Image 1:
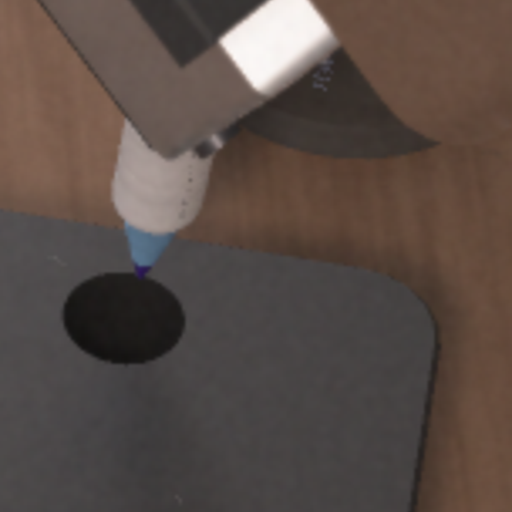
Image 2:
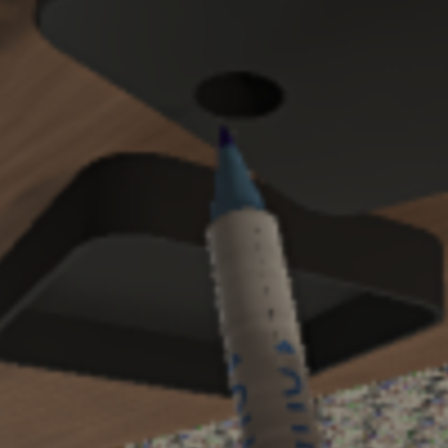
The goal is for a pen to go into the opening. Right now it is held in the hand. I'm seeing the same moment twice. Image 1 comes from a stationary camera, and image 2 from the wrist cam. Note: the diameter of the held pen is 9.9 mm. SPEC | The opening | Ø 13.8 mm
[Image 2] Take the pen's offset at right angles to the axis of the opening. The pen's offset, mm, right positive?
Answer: -2.2 mm

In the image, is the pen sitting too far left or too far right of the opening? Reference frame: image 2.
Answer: Left

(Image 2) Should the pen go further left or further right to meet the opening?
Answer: right

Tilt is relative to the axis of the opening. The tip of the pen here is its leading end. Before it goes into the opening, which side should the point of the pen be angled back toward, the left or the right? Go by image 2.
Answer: It should be angled back toward the right.

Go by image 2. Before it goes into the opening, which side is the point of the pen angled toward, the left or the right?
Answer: It's angled toward the left.

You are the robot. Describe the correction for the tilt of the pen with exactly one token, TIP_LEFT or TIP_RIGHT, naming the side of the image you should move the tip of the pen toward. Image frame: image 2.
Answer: TIP_RIGHT

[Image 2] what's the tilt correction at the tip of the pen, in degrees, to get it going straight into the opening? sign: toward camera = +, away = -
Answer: +10°

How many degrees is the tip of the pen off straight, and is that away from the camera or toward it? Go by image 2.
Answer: 10°, away from the camera

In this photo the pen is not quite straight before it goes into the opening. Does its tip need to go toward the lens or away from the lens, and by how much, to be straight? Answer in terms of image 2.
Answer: Toward the lens, 10°
